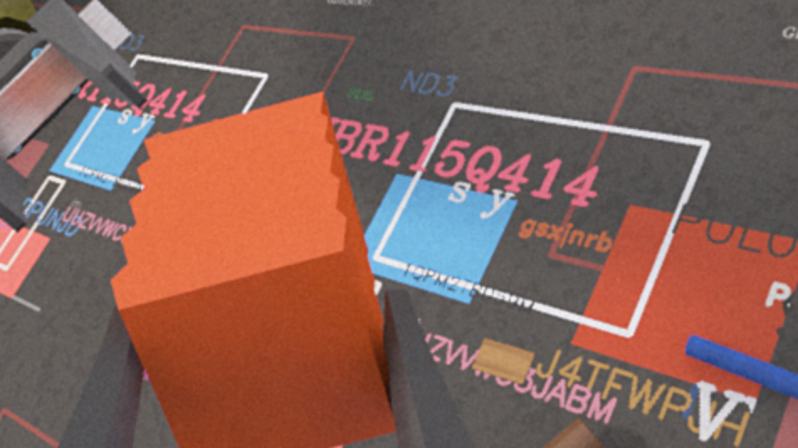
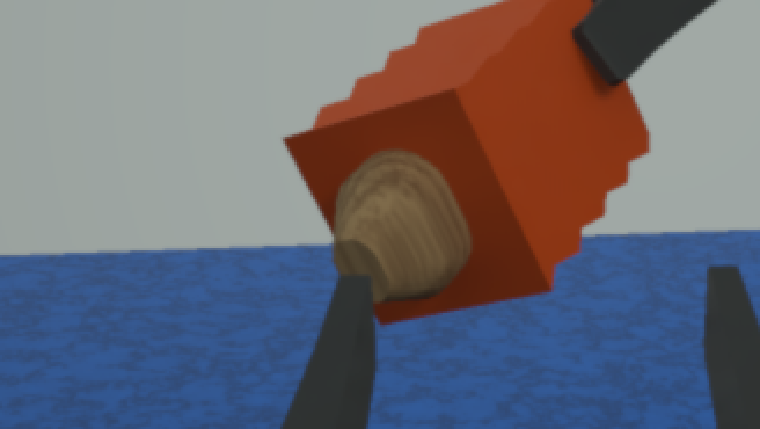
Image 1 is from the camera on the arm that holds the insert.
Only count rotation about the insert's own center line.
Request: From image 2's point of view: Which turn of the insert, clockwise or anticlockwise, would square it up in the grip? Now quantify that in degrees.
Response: anticlockwise, 16°

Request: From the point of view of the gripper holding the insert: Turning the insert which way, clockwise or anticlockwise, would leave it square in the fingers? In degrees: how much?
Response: clockwise, 16°

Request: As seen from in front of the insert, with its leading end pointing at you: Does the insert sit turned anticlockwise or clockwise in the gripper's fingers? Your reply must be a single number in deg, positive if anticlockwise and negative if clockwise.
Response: -16
